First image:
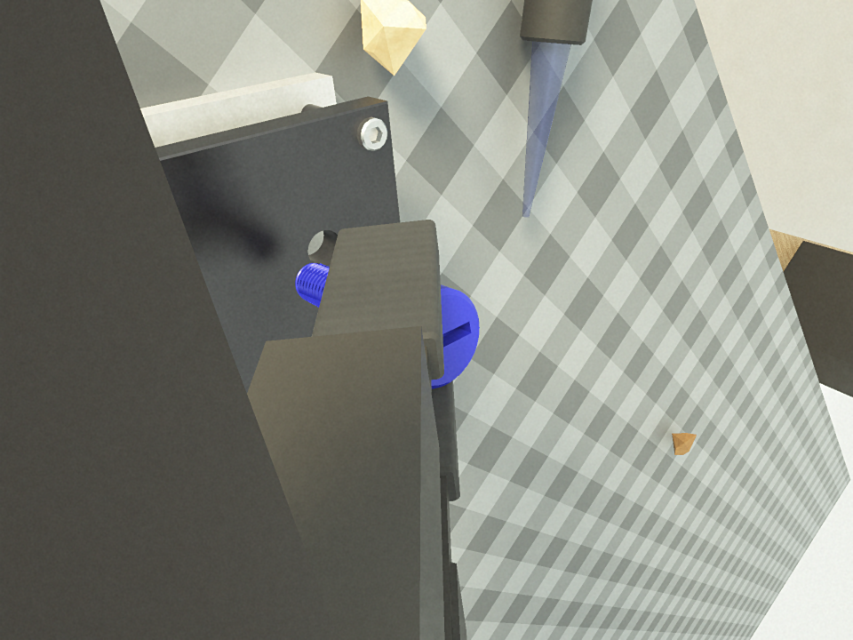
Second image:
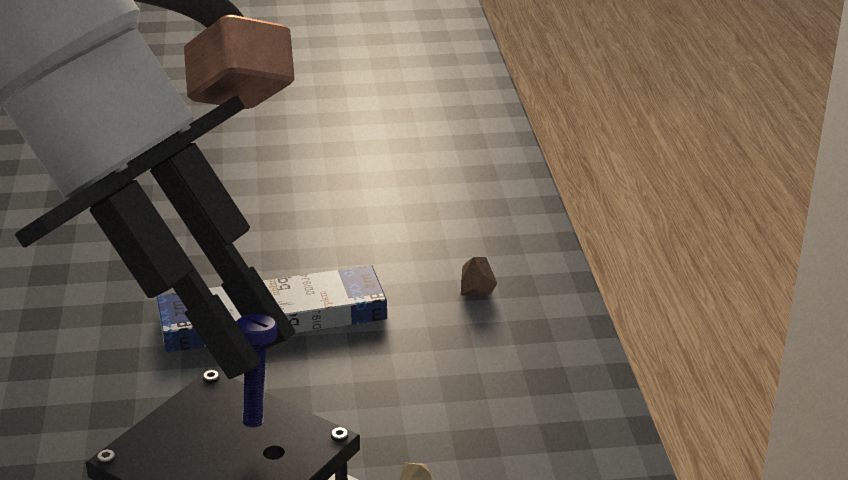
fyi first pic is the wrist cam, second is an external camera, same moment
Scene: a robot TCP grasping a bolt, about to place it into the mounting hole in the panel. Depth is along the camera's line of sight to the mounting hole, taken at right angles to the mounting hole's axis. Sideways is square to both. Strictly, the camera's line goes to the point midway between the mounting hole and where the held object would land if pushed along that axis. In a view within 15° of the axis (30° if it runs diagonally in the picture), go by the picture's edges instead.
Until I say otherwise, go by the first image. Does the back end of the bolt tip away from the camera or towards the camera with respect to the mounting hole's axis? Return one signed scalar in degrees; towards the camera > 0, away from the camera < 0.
7

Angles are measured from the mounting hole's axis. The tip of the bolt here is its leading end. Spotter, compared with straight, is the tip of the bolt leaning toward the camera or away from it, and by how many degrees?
Away from the camera, 7°
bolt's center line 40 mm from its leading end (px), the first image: (432, 336)
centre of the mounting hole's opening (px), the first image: (325, 248)
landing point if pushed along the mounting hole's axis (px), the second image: (254, 444)
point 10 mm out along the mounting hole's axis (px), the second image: (272, 432)

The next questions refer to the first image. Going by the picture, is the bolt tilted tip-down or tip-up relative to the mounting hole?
tip-down

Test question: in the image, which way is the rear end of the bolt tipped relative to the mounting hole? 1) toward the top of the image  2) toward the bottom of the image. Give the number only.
1
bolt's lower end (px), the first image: (312, 281)
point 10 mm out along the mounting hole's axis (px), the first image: (349, 263)

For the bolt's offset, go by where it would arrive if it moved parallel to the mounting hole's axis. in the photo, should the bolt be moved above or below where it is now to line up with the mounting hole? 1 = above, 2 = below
1

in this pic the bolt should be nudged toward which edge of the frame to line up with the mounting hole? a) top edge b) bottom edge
a
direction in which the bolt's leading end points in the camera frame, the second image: [-0.08, 0.91, 0.40]
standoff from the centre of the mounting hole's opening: 10.7 mm
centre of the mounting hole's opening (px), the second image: (273, 452)
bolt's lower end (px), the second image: (252, 422)
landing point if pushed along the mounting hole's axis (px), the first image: (288, 264)

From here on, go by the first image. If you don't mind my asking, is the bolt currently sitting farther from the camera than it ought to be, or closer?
closer

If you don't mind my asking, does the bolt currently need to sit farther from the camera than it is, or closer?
farther
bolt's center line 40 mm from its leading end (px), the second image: (256, 328)

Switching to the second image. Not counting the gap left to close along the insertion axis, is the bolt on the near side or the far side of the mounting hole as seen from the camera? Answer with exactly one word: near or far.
far

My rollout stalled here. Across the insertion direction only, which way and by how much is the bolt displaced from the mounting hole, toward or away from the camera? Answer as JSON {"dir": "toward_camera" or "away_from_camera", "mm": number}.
{"dir": "away_from_camera", "mm": 5.7}

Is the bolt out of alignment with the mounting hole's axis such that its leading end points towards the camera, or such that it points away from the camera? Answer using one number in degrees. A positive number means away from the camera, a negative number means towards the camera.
-7

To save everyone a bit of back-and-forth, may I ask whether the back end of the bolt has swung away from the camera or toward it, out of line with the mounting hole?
Away
